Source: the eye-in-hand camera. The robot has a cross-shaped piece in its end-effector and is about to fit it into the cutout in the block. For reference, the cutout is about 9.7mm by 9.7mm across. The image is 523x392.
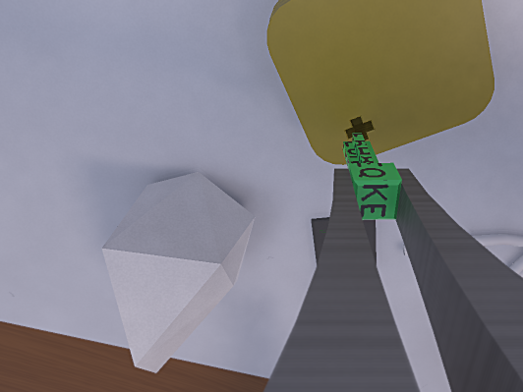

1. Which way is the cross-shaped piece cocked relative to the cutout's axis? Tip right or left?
left
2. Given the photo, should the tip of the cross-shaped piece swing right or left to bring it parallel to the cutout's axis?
right
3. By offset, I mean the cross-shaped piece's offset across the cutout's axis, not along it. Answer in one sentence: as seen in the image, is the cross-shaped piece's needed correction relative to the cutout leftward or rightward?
Its needed correction is rightward.
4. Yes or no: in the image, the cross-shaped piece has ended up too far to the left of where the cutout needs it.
Yes
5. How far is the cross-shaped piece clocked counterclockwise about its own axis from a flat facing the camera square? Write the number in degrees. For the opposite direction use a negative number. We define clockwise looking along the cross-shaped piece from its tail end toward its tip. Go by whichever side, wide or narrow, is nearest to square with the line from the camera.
-21.4
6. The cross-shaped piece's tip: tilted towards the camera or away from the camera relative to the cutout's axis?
away
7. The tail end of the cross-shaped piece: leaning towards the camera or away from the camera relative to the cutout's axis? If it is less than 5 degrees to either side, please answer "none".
none
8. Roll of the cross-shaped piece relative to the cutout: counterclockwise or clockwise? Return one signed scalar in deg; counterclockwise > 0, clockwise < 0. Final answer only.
-22.6
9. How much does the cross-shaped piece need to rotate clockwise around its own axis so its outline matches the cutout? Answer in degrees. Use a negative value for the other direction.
-22.6
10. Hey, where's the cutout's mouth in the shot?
x=359, y=130
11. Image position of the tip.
x=356, y=145
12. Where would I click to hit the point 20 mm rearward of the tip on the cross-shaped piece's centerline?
x=365, y=173
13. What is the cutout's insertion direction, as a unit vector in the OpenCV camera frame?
[-0.01, -0.54, 0.84]
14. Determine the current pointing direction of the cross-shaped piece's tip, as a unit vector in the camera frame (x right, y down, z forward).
[-0.03, -0.50, 0.86]
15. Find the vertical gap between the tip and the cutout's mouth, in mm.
11.2
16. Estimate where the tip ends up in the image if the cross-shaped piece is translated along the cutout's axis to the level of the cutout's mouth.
x=352, y=130
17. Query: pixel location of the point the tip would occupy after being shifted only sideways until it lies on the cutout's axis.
x=364, y=144
